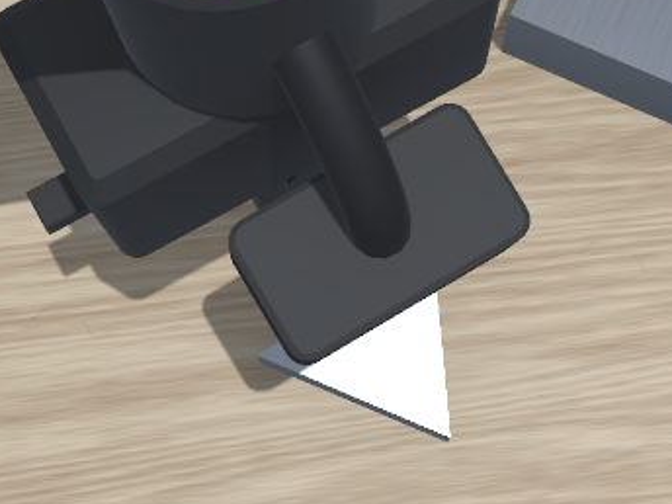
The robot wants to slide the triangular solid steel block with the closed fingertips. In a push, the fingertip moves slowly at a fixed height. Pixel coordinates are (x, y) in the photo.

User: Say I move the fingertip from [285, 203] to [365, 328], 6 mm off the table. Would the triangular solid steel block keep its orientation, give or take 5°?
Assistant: Yes
